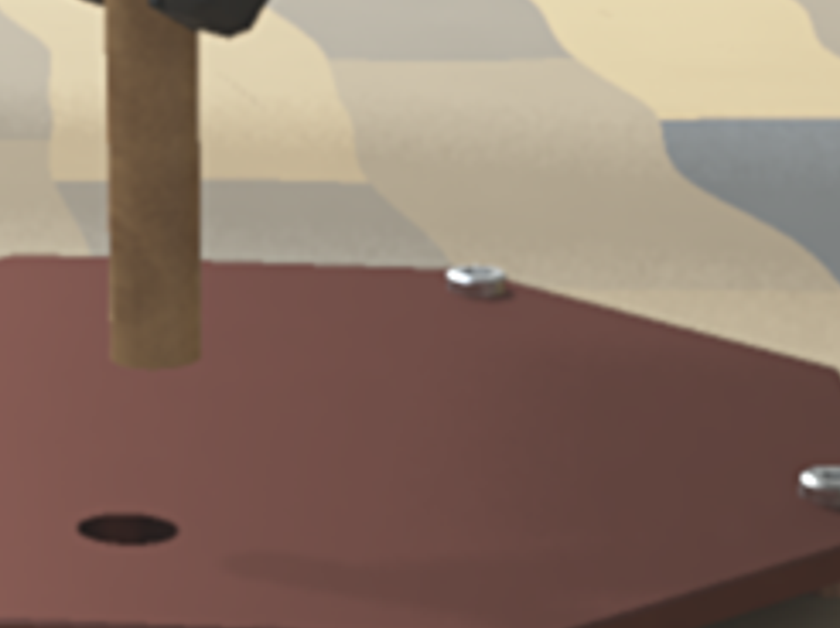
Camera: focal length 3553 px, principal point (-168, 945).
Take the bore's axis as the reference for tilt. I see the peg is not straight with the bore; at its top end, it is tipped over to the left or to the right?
It is tipped to the left.
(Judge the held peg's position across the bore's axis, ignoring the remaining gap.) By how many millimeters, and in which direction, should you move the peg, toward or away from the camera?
4.4 mm away from the camera
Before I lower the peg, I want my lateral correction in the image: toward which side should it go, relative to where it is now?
The left.
